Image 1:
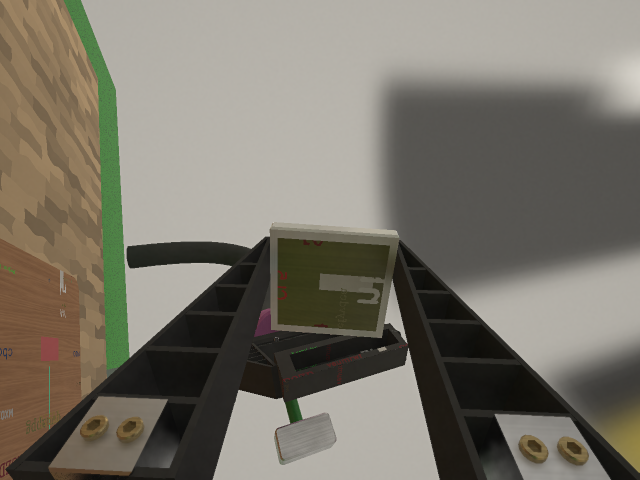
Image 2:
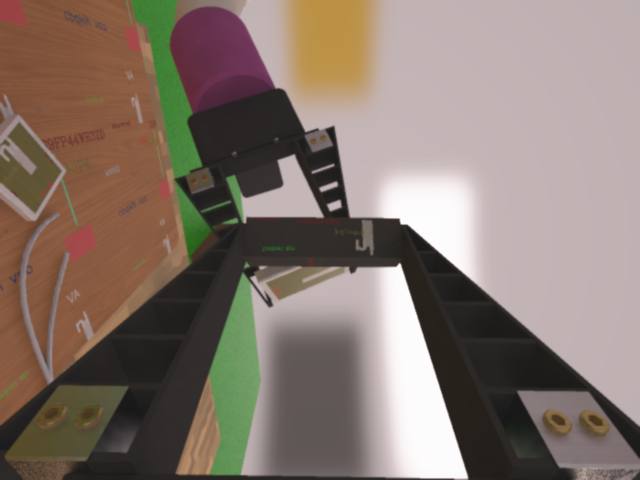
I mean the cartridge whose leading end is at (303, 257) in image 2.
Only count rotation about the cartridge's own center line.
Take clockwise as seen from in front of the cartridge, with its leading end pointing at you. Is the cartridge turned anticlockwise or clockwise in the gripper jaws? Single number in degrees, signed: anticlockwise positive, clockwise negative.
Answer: 0
